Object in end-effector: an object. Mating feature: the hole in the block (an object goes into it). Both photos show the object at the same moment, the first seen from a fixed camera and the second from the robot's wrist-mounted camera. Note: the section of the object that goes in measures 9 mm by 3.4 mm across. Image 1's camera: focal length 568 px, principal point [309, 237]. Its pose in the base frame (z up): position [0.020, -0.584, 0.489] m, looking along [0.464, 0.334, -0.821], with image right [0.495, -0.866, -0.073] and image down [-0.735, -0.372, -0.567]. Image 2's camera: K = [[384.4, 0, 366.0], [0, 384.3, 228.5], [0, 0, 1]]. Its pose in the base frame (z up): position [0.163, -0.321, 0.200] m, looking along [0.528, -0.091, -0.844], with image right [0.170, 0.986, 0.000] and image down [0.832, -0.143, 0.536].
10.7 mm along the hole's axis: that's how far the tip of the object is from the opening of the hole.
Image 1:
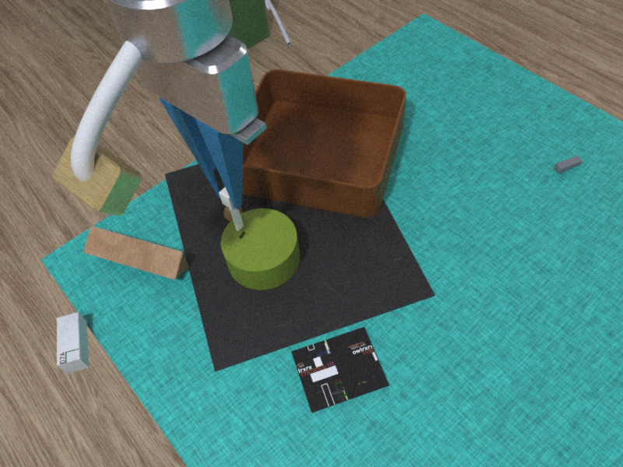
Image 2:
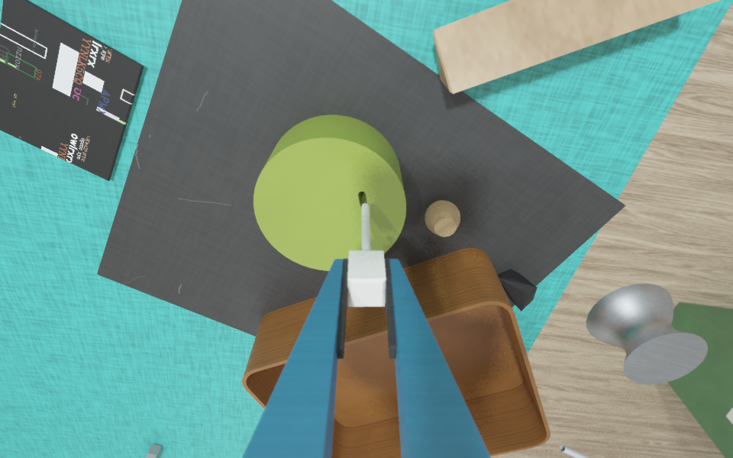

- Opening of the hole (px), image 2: [362, 199]
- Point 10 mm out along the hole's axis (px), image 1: [240, 229]
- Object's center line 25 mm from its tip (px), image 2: [365, 242]
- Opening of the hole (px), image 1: [242, 235]
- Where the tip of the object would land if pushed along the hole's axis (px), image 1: [241, 234]
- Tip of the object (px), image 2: [365, 211]
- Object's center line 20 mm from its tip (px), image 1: [236, 215]
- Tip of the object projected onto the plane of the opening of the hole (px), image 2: [365, 200]
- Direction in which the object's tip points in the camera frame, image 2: [-0.01, -0.53, 0.84]
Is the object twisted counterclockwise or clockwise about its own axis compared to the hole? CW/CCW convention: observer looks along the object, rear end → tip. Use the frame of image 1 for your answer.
Clockwise
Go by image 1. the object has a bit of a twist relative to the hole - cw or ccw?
cw
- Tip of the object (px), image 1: [239, 227]
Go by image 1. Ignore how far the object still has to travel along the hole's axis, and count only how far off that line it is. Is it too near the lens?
No
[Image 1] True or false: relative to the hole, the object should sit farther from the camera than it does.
False
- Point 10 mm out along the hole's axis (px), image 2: [362, 210]
